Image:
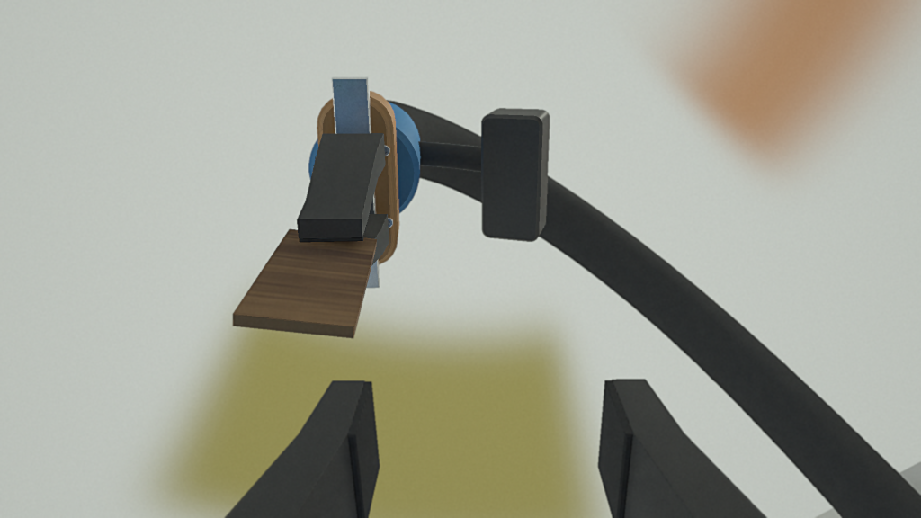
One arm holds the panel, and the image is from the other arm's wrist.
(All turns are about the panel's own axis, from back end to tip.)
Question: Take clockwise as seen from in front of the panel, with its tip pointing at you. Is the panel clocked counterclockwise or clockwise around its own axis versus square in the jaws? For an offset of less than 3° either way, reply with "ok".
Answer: clockwise
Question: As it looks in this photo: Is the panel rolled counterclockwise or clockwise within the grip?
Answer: clockwise
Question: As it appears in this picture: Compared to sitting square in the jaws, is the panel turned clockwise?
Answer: yes
